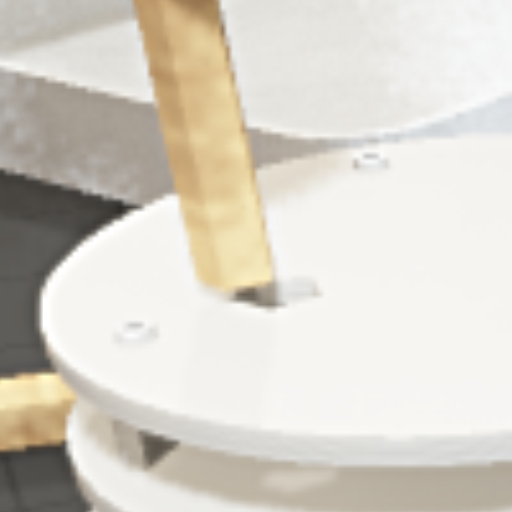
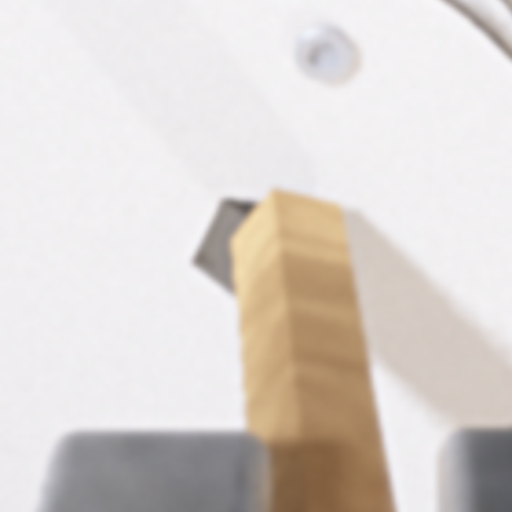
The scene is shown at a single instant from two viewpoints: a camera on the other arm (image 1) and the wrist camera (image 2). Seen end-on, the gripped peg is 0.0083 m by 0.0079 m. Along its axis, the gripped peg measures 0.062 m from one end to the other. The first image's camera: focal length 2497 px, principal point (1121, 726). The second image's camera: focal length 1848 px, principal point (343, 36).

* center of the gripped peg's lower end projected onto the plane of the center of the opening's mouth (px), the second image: (292, 221)
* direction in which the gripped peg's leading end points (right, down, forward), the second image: [-0.09, -0.39, 0.92]
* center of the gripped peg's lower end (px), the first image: (239, 278)
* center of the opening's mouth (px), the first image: (277, 292)
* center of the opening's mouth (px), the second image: (256, 250)

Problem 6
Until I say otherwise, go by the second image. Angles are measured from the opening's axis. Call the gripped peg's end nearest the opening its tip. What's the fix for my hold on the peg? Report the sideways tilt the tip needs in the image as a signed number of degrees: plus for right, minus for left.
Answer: 3°

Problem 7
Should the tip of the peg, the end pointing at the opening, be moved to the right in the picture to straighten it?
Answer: Yes
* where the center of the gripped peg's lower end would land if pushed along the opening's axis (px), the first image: (242, 295)
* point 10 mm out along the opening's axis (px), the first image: (262, 202)
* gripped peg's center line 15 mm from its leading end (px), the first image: (209, 138)

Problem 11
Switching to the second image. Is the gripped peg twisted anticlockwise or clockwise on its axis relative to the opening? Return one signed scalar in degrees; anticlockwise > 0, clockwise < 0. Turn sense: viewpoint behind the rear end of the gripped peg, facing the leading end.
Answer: -11

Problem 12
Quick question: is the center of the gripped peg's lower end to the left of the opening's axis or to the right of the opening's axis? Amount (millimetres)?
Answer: 2.6 mm right
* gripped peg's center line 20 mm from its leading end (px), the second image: (312, 389)
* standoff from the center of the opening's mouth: 2.0 mm
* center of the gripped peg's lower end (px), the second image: (292, 234)

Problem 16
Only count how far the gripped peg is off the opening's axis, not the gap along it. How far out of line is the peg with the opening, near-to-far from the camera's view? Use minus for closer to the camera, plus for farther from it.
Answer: -2.4 mm
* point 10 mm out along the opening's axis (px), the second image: (255, 321)
